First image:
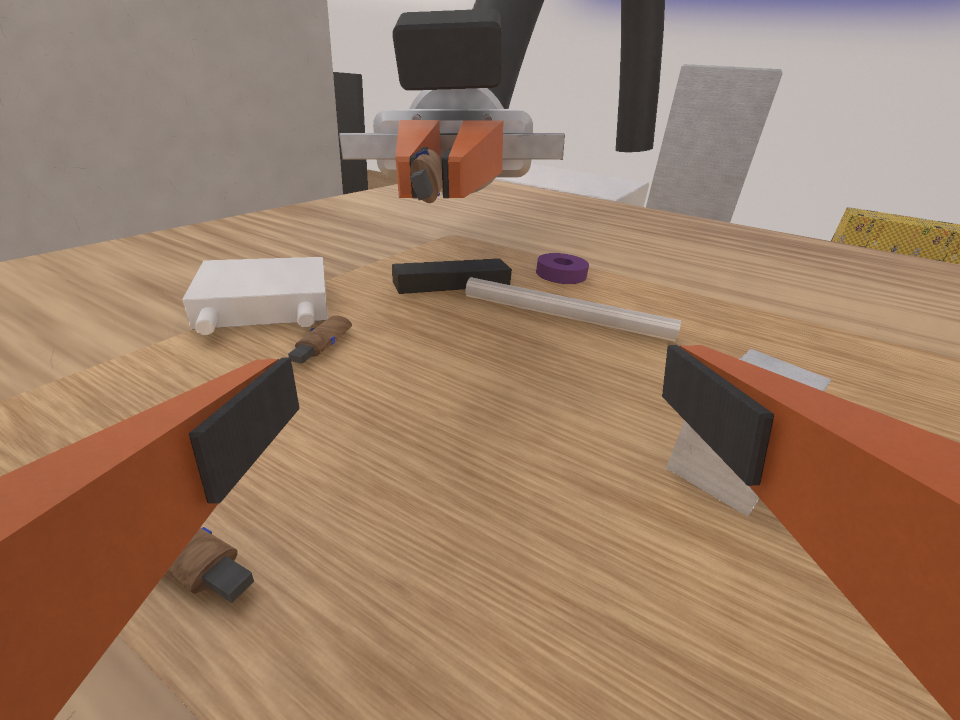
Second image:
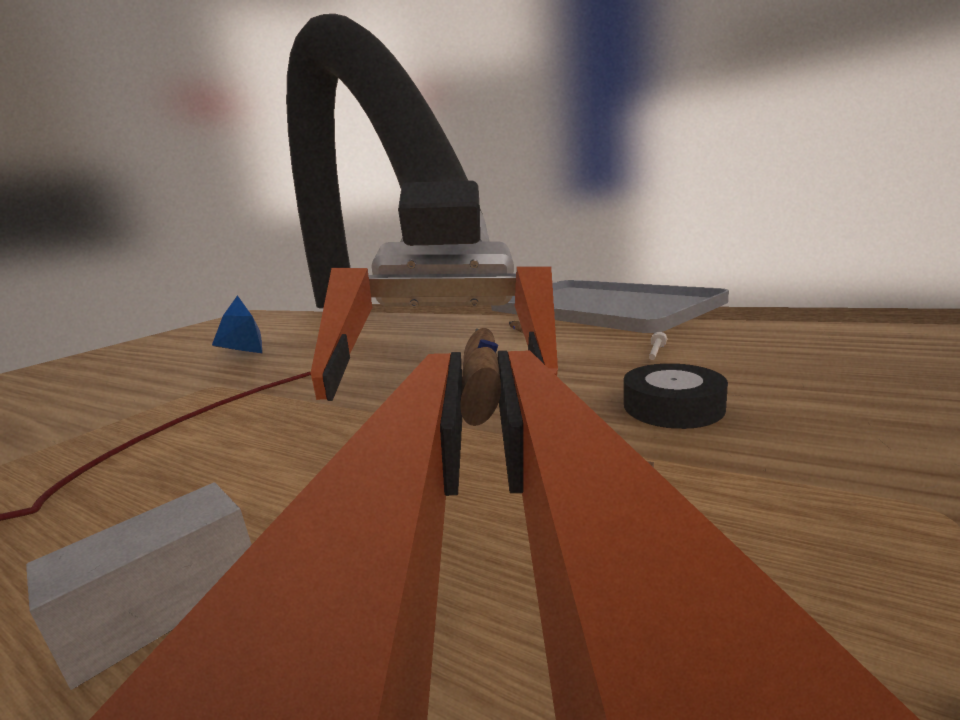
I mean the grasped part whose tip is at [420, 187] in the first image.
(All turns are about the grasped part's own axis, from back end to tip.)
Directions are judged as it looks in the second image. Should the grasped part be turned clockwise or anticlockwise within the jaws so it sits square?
Anticlockwise
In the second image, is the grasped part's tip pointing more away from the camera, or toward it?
Away
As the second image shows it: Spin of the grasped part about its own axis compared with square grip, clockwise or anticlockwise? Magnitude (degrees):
18.5° clockwise
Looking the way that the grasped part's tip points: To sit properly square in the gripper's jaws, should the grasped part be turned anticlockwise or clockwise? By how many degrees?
18.5° anticlockwise
